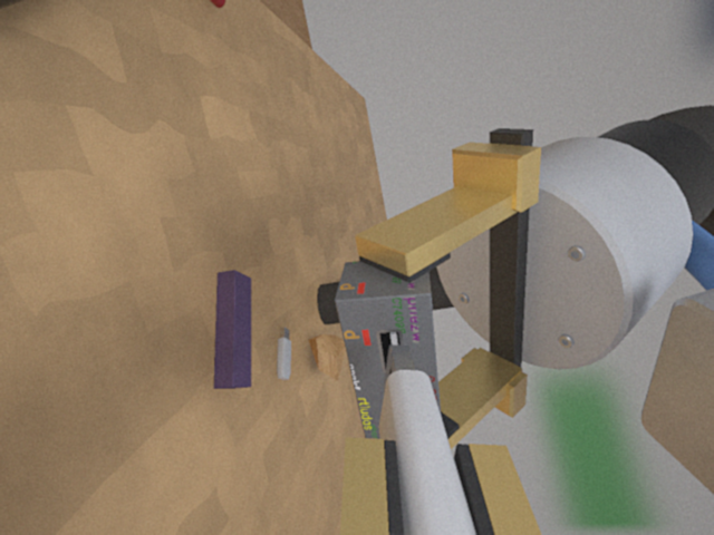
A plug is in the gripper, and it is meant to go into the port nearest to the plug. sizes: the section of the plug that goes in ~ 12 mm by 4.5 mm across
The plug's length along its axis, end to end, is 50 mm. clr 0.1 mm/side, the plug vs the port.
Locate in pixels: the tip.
(395, 365)
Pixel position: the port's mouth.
(391, 351)
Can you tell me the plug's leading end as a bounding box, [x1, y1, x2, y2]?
[383, 343, 409, 386]
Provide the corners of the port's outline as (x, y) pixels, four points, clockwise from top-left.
(379, 332), (398, 331), (403, 369), (385, 370)
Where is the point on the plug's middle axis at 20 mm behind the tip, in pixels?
(409, 434)
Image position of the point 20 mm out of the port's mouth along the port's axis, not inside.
(389, 416)
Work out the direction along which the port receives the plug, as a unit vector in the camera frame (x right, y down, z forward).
[0.10, -0.49, 0.86]
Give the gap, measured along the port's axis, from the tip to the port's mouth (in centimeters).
0.7
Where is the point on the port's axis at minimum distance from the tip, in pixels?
(391, 371)
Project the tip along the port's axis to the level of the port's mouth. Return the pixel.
(396, 346)
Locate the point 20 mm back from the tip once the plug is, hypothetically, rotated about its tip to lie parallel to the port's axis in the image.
(393, 440)
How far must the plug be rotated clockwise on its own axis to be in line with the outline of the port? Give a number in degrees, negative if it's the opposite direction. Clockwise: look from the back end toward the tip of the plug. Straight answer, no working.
-15
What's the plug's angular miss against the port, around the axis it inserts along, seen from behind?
15 degrees clockwise
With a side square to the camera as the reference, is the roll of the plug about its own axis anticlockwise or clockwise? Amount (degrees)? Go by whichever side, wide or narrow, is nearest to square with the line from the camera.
17° clockwise
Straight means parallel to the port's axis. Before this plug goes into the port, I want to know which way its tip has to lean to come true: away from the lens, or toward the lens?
Toward the lens
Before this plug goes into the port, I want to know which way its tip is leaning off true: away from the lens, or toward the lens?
Away from the lens
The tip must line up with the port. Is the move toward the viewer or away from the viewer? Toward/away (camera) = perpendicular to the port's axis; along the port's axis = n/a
Away
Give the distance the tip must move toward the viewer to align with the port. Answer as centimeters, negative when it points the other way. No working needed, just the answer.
-0.2
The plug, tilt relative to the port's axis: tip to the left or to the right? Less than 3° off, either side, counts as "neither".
Left
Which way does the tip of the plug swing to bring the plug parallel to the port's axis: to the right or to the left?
Right
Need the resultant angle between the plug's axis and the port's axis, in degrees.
9
